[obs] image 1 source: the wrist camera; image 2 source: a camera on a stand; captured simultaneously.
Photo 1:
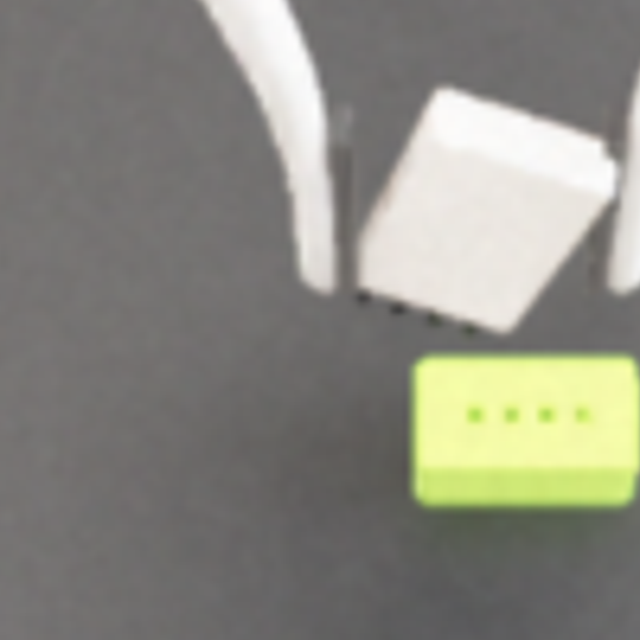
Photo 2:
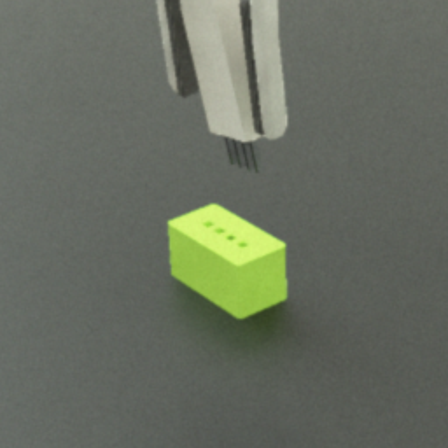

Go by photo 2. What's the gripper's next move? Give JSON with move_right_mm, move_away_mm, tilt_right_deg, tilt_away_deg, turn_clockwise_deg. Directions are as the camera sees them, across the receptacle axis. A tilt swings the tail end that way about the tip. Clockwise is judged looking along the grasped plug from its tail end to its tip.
{"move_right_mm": -4.3, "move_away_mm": 10.7, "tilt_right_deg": 11, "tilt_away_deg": -12, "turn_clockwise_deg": -12}
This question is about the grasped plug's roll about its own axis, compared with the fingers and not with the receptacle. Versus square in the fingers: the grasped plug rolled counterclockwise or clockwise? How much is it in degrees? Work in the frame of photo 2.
11° clockwise
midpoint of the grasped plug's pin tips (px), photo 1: (415, 314)
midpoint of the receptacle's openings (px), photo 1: (528, 414)
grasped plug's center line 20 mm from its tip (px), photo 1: (476, 218)
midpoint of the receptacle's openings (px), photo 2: (225, 233)
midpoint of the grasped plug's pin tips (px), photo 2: (247, 167)
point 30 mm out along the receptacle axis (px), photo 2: (219, 85)
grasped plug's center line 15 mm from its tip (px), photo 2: (228, 85)
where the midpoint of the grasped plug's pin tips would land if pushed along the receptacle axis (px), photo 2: (250, 261)
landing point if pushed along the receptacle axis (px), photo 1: (418, 386)
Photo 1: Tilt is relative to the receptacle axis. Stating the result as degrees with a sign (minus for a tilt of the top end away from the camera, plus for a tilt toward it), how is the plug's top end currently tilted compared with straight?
-2°
